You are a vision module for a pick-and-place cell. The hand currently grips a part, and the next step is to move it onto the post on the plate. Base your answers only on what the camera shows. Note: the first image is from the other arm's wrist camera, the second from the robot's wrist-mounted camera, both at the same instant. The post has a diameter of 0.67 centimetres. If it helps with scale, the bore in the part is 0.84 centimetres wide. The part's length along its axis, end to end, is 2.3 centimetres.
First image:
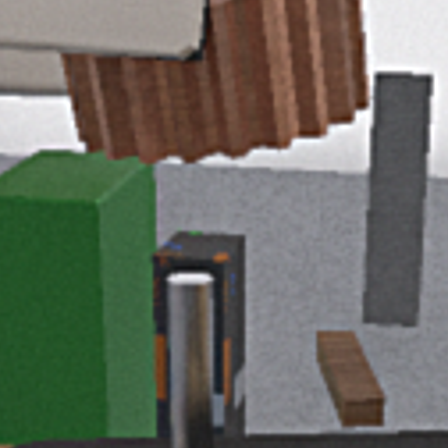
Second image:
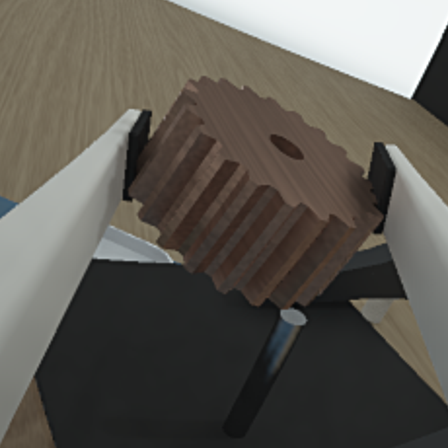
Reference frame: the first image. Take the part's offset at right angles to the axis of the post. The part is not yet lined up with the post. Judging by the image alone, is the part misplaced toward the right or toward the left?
Toward the right
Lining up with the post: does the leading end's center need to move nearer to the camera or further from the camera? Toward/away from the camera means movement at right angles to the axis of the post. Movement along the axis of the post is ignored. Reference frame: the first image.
Nearer
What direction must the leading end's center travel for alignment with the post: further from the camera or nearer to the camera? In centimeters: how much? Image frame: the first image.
Nearer, 2.34 cm
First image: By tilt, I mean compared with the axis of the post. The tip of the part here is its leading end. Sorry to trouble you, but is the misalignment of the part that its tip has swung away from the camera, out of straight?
Yes
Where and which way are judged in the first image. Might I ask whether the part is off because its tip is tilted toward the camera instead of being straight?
No
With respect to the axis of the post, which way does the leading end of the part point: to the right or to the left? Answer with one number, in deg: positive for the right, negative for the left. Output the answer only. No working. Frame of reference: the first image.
8
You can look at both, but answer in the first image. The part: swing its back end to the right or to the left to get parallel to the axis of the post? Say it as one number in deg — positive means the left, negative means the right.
-8
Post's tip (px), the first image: (190, 278)
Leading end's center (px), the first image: (224, 115)
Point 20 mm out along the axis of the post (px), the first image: (187, 146)
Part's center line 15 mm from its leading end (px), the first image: (211, 24)
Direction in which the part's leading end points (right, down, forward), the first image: [0.12, 0.88, 0.46]
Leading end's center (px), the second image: (229, 225)
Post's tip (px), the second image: (293, 316)
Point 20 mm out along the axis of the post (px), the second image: (324, 251)
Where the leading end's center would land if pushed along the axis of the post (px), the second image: (197, 302)
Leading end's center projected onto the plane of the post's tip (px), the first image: (225, 247)
